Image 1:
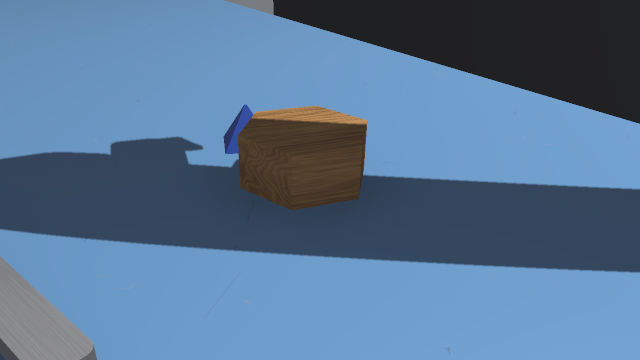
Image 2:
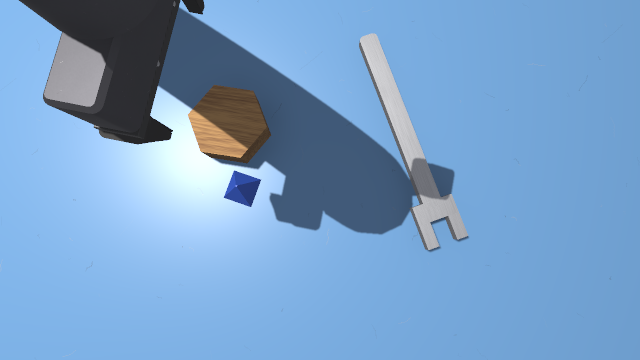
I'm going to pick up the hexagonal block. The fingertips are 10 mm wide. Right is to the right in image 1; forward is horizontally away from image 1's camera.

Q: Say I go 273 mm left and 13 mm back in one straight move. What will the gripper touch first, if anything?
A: Nothing
